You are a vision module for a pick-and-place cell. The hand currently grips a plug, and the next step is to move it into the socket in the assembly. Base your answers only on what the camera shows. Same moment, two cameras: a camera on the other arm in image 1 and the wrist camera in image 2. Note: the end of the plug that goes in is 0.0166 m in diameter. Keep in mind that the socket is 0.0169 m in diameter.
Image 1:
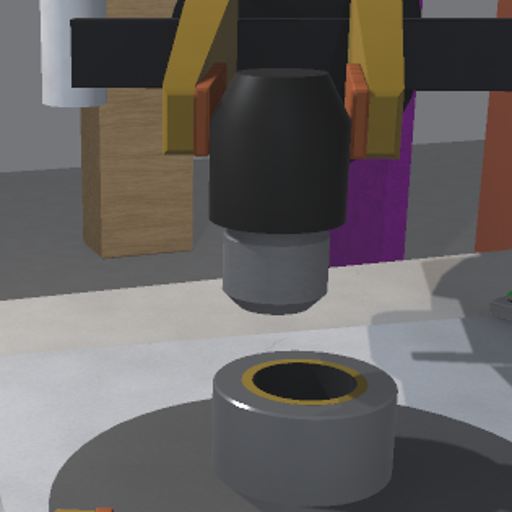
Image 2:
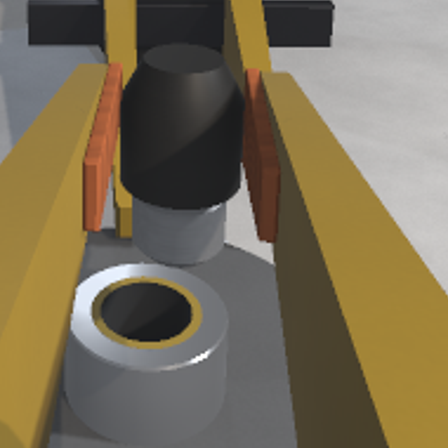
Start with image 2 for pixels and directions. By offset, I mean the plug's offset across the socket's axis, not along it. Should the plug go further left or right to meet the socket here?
left
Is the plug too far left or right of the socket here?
right
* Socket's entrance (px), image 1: (304,381)
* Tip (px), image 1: (274,304)
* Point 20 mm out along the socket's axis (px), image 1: (309,262)
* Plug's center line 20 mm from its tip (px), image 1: (278,180)
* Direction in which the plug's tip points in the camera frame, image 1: [0.01, 0.95, 0.32]
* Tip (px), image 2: (177,248)
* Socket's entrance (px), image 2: (146,310)
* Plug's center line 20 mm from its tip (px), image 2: (181,145)
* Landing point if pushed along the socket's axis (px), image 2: (175,312)
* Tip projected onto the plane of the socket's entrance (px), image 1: (271,379)
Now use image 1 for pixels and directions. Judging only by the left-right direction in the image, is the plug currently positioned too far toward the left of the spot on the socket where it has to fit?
Yes
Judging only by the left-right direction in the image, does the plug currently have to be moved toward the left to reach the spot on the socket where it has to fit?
No
